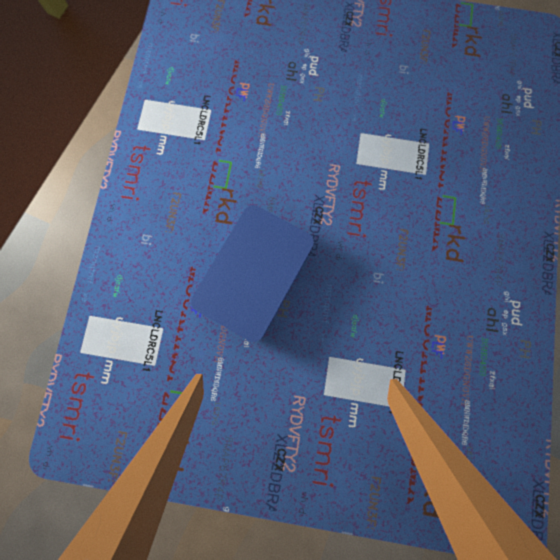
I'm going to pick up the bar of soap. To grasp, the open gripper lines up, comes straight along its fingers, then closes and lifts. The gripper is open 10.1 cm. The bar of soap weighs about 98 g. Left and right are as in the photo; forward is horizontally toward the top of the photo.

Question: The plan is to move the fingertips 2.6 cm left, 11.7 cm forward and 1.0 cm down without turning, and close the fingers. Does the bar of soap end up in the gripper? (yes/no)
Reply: no

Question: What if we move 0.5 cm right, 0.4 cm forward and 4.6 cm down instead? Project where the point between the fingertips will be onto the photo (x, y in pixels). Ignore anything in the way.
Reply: [298, 366]

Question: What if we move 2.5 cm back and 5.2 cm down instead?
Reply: [292, 408]

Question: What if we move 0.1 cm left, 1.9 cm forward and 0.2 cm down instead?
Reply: [293, 350]
